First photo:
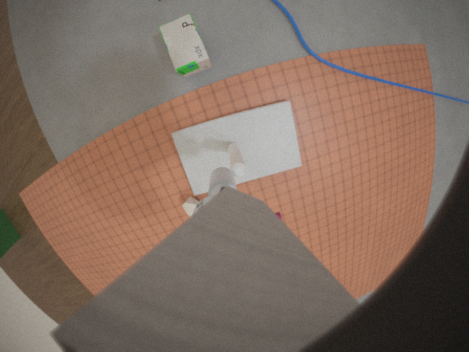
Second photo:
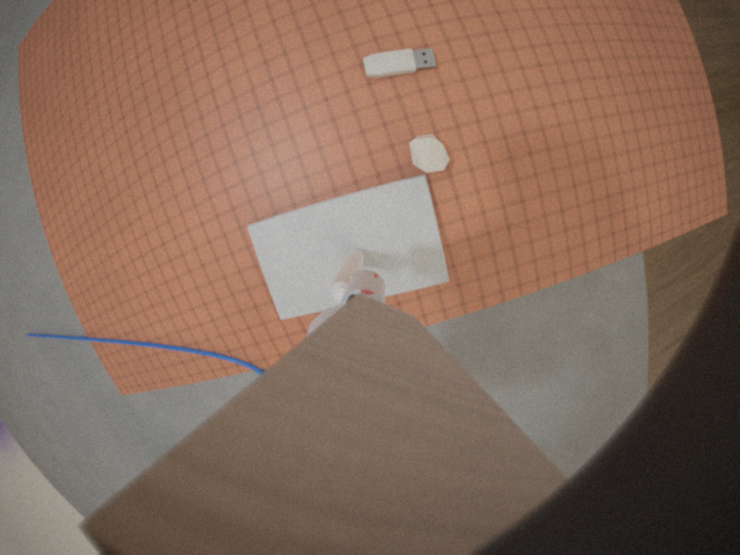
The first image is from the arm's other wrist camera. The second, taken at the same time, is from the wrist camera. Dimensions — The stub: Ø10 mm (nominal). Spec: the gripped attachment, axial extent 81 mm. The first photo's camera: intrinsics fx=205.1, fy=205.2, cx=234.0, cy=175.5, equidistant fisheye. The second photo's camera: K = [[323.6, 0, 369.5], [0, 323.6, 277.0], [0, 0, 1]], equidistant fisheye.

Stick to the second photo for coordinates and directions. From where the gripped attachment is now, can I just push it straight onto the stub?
Not yet. Shift the gripped attachment 9.1 mm left and 6.7 mm to the far side. Then slide it straight on.
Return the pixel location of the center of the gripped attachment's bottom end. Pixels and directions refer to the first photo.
(222, 178)
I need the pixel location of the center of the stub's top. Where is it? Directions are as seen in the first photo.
(239, 171)
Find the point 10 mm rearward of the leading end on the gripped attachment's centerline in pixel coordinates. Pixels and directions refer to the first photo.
(222, 185)
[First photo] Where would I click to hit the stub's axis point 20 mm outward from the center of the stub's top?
(242, 184)
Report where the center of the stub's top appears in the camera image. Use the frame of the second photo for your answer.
(340, 294)
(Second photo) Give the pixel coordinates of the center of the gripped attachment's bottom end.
(366, 288)
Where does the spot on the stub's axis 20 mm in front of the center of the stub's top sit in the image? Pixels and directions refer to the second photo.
(332, 315)
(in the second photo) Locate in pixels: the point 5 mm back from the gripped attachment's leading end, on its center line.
(365, 292)
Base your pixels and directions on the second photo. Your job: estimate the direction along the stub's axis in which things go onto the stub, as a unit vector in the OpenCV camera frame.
[0.06, -0.32, 0.95]
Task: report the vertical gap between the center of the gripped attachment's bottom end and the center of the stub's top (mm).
1.7
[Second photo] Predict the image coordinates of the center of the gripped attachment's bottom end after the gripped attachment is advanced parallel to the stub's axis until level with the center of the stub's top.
(366, 286)
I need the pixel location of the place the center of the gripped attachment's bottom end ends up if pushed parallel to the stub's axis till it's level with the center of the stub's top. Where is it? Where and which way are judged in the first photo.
(222, 177)
